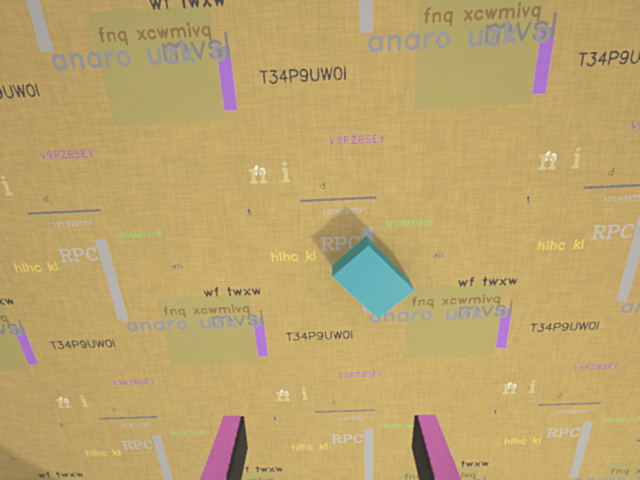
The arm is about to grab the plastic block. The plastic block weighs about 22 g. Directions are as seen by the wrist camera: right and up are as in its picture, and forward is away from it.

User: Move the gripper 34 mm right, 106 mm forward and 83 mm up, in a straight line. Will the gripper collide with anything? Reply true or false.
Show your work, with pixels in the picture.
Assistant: Path of the gripper's tip: (329, 431) to (379, 221)
Height above the table: 141 mm to 11 mm
Nothing is in the way.
Answer: false

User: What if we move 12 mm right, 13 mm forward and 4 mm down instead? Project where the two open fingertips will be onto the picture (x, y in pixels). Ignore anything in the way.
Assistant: (282, 427) and (436, 426)

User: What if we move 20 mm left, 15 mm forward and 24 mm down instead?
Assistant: (205, 474) and (356, 473)
